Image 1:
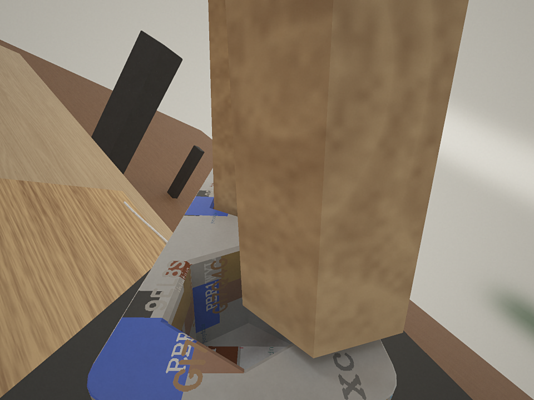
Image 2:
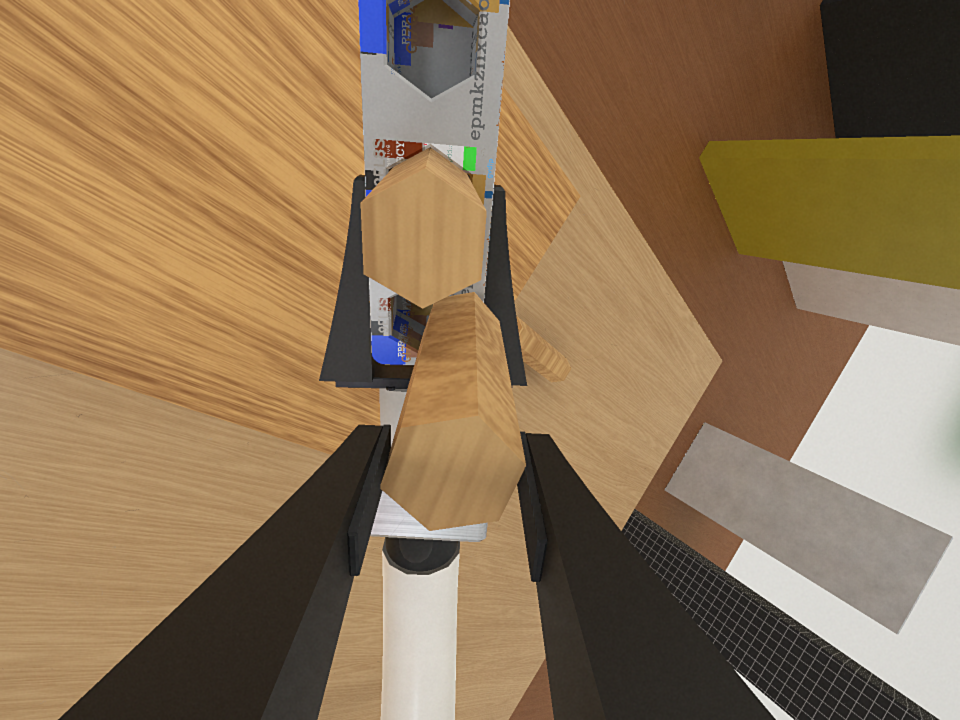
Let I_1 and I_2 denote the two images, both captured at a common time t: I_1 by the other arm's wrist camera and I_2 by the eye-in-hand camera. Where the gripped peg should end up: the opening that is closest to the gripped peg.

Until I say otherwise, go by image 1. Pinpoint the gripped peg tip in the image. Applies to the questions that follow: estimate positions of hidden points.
(319, 289)
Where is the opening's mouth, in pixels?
(249, 287)
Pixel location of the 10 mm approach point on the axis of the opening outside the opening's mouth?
(250, 248)
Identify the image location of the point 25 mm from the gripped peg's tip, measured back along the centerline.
(326, 172)
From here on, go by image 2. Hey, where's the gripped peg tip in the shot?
(461, 327)
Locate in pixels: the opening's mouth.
(426, 319)
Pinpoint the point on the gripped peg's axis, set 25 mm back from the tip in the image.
(459, 349)
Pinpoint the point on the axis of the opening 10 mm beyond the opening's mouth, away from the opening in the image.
(425, 329)
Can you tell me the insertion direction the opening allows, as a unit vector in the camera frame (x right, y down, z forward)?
[-0.09, -0.47, 0.88]
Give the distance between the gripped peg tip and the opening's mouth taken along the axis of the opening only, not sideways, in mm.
1.9
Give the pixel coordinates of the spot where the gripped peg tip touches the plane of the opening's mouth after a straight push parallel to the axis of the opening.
(460, 325)
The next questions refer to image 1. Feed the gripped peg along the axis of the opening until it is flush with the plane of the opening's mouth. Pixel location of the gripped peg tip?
(318, 296)
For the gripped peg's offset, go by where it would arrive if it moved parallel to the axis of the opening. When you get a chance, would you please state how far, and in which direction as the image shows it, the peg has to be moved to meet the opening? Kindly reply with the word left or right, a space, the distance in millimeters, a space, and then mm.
left 14.9 mm
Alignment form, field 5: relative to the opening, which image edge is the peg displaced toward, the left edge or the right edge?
Right edge
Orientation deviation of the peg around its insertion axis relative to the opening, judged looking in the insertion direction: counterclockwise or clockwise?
clockwise
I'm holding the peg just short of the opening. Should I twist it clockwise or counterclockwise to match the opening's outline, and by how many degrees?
Counterclockwise, 16 degrees.
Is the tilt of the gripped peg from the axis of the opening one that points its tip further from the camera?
no
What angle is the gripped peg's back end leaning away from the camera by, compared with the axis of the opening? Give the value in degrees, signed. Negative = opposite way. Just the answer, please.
4
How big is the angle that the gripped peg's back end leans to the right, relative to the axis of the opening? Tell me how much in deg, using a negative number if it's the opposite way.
-5
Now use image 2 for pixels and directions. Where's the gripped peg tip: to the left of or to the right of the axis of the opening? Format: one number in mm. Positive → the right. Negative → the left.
14.6
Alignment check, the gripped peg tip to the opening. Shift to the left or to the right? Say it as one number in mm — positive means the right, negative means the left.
-14.6
